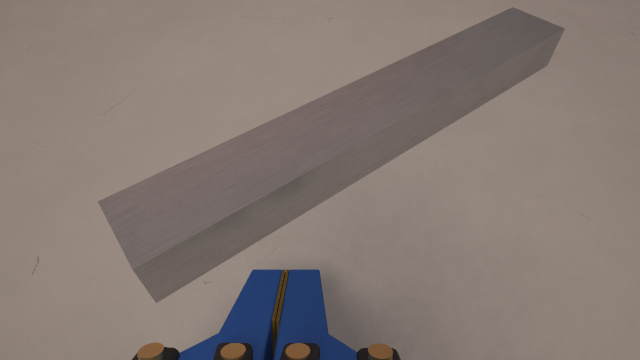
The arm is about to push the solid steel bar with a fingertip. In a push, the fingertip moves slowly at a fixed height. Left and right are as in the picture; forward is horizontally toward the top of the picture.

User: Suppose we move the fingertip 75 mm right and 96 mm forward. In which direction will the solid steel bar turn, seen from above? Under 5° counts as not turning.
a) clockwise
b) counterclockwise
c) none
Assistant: c
